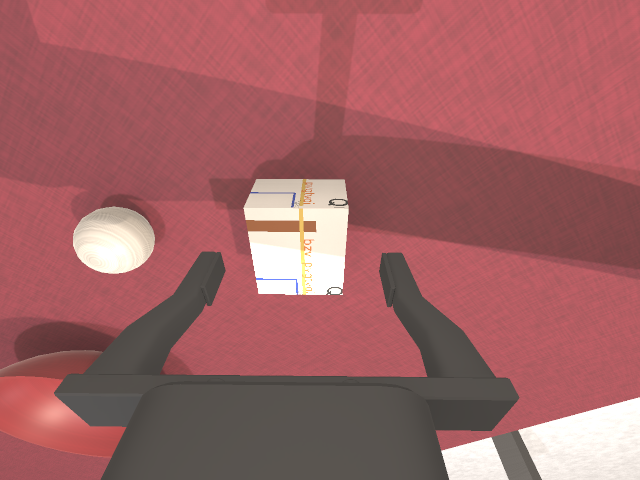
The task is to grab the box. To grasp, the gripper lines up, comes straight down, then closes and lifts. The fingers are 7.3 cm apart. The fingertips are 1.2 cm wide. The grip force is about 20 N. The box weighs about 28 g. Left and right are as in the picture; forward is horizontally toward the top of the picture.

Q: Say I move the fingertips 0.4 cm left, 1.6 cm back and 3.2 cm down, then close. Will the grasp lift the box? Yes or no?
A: Yes

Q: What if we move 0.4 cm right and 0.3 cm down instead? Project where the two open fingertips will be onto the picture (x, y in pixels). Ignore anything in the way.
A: (234, 257) and (388, 258)

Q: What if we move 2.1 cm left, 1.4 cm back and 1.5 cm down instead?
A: (197, 262) and (332, 263)

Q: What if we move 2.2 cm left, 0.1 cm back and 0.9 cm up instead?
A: (168, 275) and (332, 276)
